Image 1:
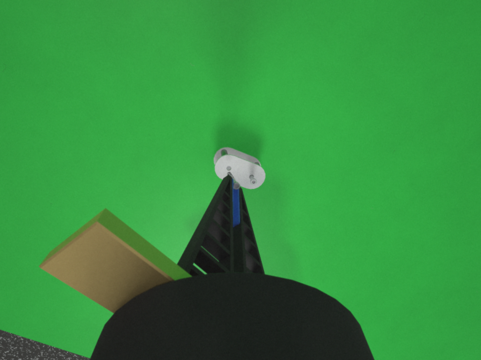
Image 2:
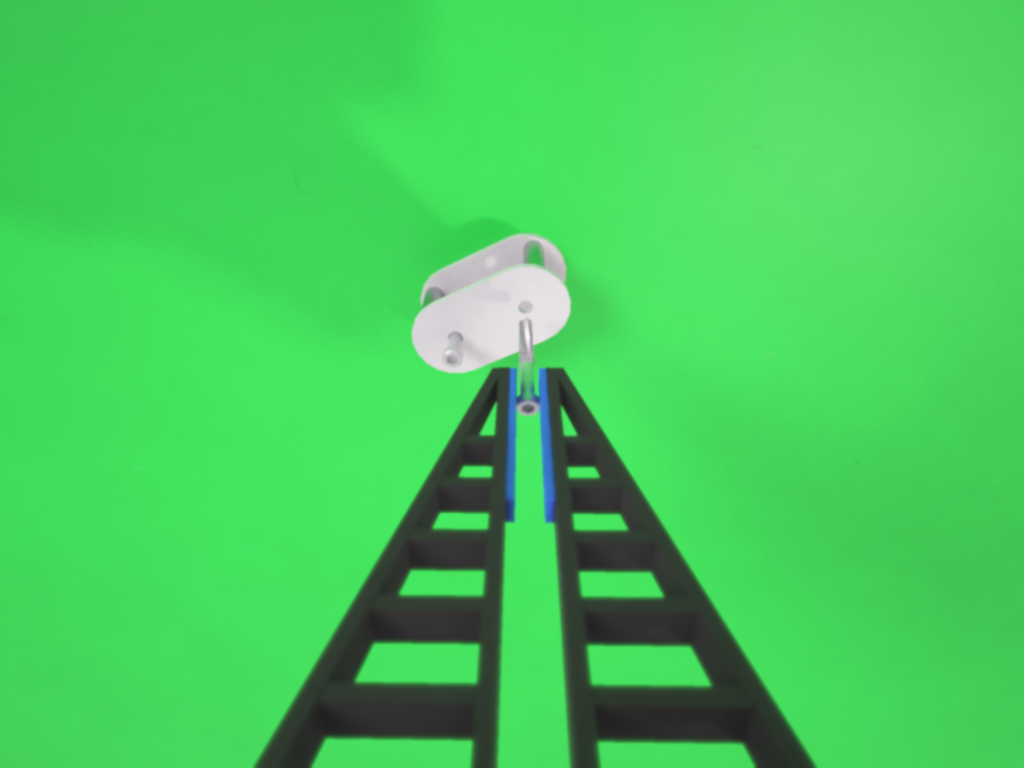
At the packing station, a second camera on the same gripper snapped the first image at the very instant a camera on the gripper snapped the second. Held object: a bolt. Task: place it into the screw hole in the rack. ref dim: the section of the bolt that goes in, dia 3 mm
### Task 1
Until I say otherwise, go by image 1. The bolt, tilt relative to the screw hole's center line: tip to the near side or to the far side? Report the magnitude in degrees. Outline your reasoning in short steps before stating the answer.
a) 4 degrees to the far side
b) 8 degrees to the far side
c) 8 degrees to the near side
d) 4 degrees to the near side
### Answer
Tip at (229, 173)
20 mm back along its center line: (234, 183)
If it were straight, that would be at (231, 186)
The difference has a component of 2.0 px to the near side
At about 1.41 px/mm, that's 2.0 / 1.41 = 1.4 mm
Its back end leans asin(1.4 / 20) = 4° that way, so its tip points to the far side
=> a
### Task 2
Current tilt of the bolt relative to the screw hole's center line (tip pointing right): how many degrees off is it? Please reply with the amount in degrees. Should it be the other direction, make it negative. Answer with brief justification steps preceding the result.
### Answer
Tip at (229, 173)
20 mm back along its center line: (234, 183)
If it were straight, that would be at (231, 186)
The difference has a component of 3.5 px right
At about 1.58 px/mm, that's 3.5 / 1.58 = 2.2 mm
Its back end leans asin(2.2 / 20) = 6° that way, so its tip points left
=> -6
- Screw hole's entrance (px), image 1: (228, 168)
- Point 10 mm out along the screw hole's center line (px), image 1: (230, 173)
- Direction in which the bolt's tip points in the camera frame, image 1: [-0.22, -0.32, 0.92]
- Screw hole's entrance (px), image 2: (525, 307)
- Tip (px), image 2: (525, 322)
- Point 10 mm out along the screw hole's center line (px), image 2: (526, 330)
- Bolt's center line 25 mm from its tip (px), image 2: (528, 406)
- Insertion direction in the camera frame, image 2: [0.01, -0.60, 0.80]
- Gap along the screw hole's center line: 8.3 mm
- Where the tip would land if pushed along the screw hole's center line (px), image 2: (525, 303)
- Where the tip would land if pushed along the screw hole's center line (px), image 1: (227, 169)
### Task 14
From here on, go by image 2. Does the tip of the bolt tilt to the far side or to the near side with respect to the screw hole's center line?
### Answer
Near side
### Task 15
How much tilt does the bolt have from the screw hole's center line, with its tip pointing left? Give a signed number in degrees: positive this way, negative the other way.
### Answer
1
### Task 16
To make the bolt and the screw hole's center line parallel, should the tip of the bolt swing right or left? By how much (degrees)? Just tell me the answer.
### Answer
Right, 1 degree
